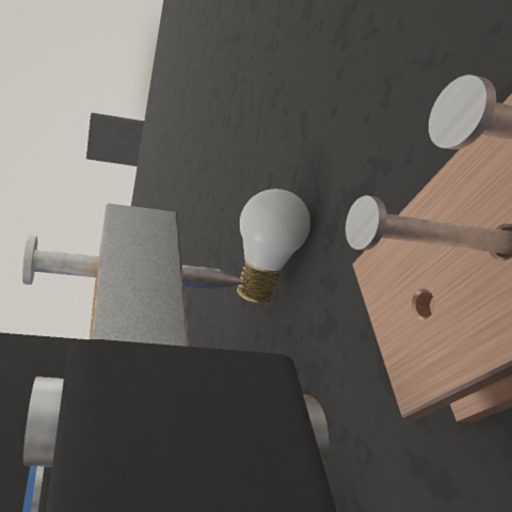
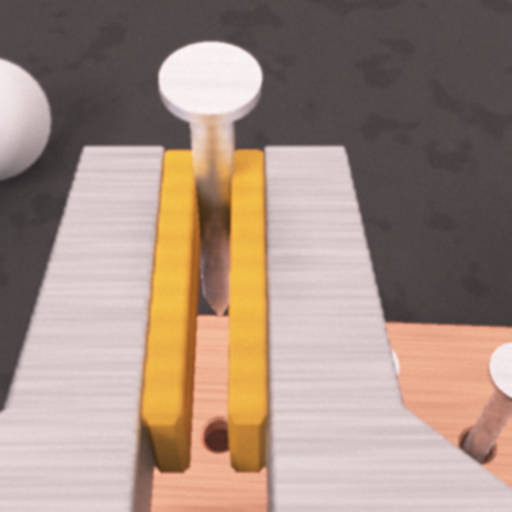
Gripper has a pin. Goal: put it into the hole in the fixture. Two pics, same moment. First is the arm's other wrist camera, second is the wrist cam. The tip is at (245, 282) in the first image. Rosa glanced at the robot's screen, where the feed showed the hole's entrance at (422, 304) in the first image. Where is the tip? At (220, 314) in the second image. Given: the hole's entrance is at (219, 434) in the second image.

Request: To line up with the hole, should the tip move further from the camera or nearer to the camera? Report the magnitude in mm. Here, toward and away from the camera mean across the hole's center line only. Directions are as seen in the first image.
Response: 1 mm further
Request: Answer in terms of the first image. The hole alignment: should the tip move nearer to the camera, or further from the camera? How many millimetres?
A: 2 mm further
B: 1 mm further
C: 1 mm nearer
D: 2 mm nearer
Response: B
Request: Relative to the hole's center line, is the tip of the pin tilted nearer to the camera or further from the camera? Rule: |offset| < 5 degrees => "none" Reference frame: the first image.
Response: none
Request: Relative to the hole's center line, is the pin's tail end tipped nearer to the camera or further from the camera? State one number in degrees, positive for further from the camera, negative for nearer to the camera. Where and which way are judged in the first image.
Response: -0.8
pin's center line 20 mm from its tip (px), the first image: (108, 268)
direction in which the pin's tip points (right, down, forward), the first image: [0.98, 0.11, 0.18]
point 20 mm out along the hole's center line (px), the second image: (213, 360)
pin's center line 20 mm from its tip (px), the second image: (214, 182)
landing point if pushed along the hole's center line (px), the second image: (226, 435)
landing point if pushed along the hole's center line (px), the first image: (426, 301)
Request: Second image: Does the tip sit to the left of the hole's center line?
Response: no
